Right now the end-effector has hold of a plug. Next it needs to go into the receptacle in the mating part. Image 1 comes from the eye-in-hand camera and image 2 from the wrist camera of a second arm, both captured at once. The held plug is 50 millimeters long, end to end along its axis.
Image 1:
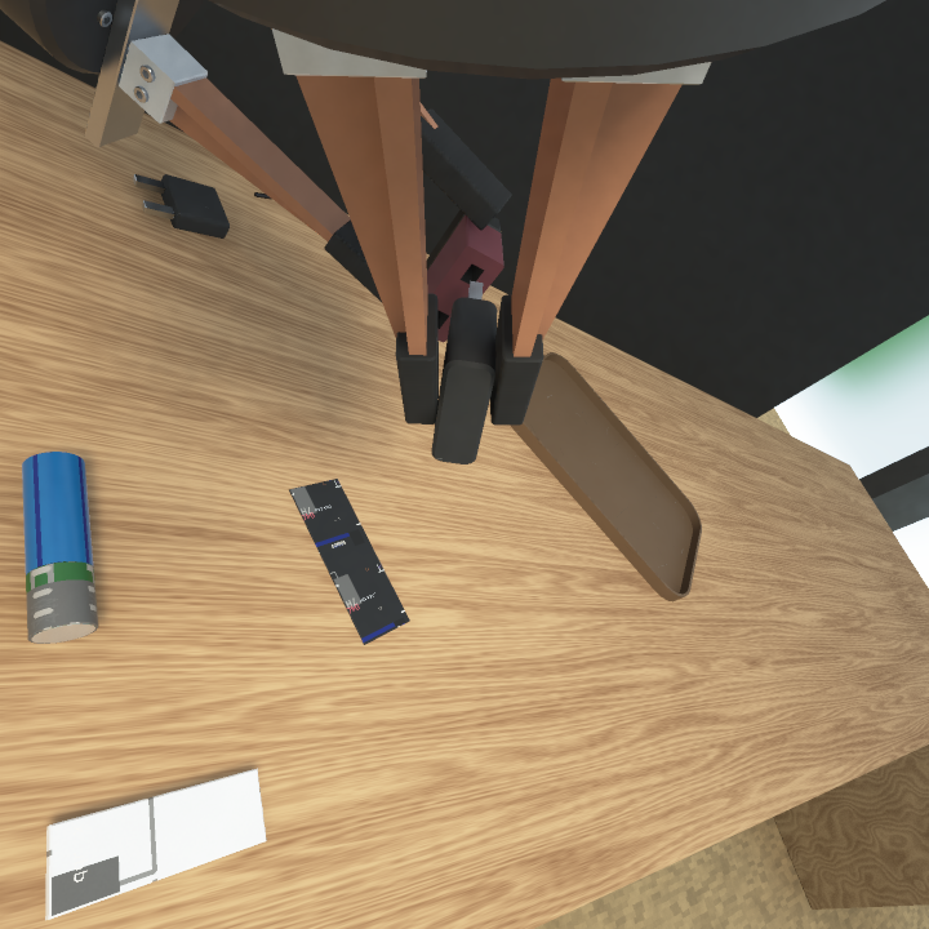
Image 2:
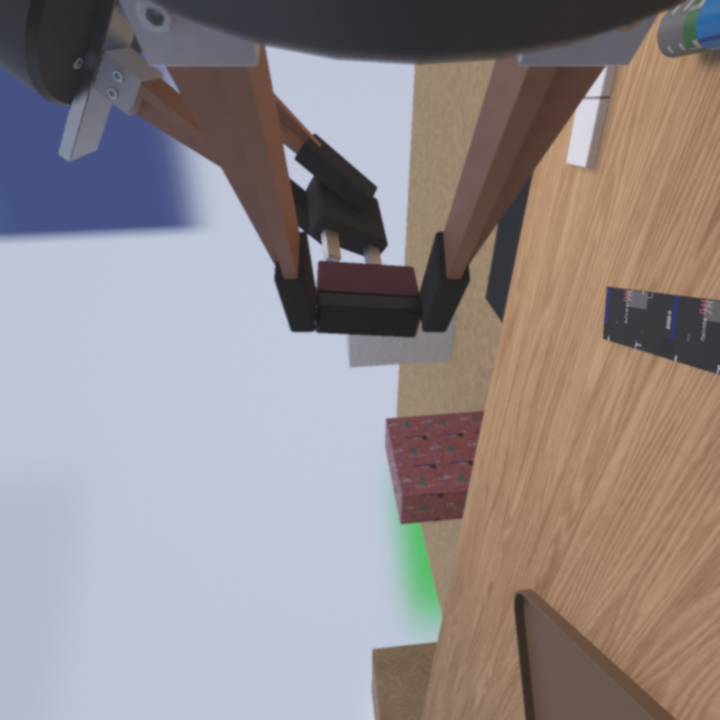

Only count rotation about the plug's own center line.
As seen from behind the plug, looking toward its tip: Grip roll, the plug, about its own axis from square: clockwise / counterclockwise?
Clockwise

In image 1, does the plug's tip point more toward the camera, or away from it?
Away

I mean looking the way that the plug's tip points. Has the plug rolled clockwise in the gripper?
Yes

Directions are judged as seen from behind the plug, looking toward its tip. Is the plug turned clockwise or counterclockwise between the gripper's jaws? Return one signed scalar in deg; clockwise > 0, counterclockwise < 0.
6.7
